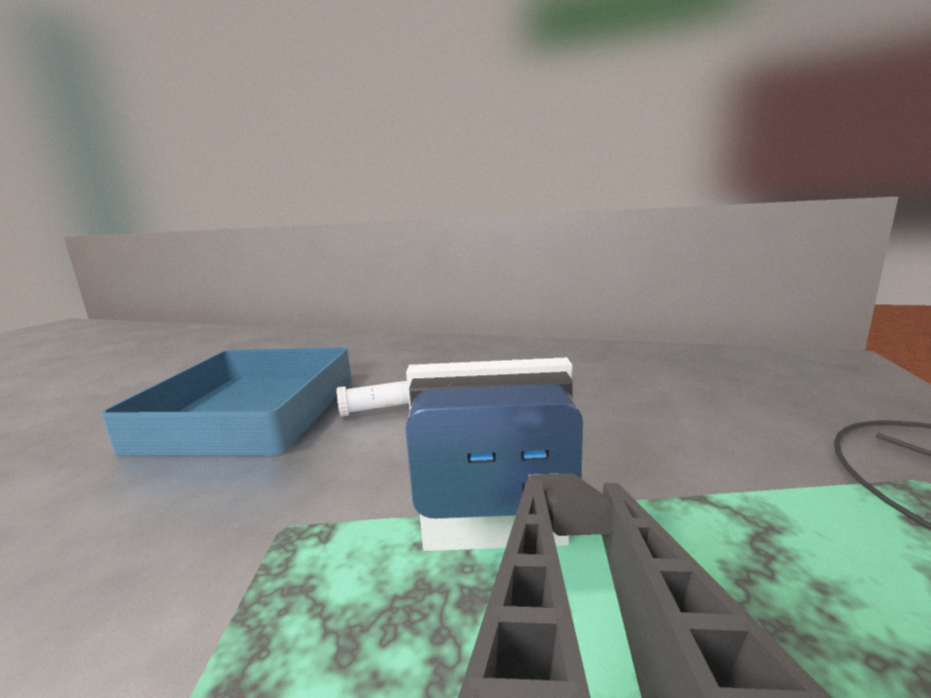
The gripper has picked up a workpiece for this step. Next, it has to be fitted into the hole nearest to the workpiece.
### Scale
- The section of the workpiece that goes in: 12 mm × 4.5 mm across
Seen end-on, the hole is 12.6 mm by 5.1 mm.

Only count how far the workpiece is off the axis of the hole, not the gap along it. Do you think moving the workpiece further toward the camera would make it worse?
Yes
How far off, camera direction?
3 mm too close to the camera.
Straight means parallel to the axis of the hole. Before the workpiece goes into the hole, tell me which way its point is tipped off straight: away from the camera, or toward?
Away
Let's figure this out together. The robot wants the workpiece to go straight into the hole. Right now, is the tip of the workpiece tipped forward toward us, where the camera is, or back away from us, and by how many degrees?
Back away from us, 18 degrees.
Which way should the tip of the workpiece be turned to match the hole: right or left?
Right
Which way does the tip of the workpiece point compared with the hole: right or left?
Left
